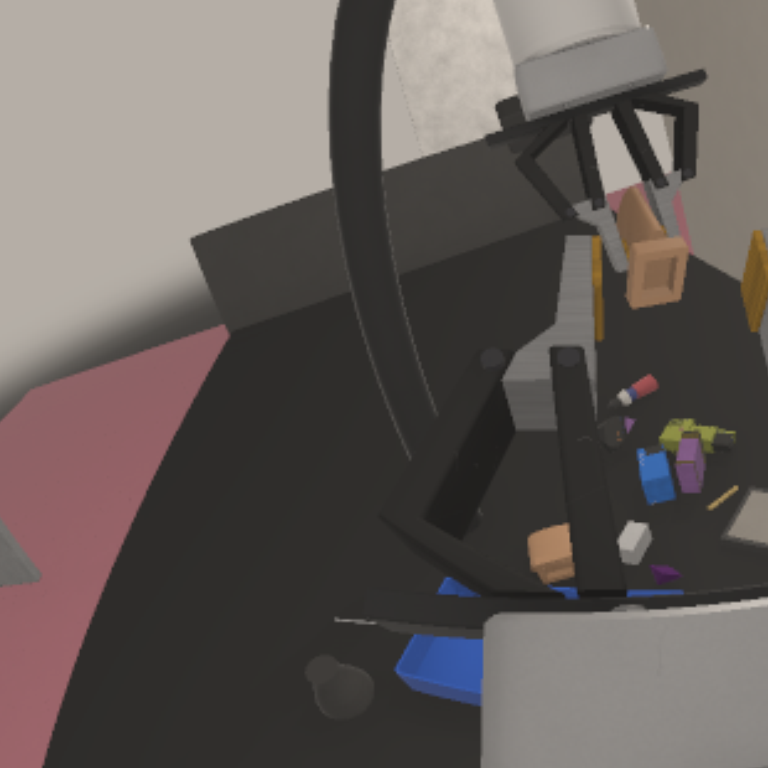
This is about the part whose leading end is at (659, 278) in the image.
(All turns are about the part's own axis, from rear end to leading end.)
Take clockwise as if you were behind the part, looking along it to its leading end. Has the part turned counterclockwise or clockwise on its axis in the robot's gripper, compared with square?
Counterclockwise
